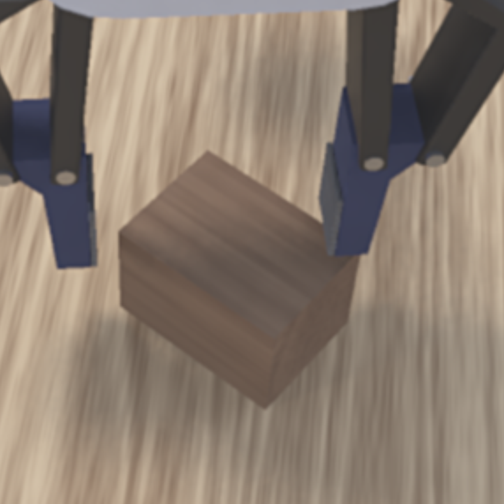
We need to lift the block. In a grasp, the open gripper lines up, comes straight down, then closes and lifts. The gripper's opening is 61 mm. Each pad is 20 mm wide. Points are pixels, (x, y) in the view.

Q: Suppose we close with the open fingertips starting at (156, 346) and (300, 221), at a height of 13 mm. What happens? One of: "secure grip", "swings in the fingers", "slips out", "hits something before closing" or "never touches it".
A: secure grip
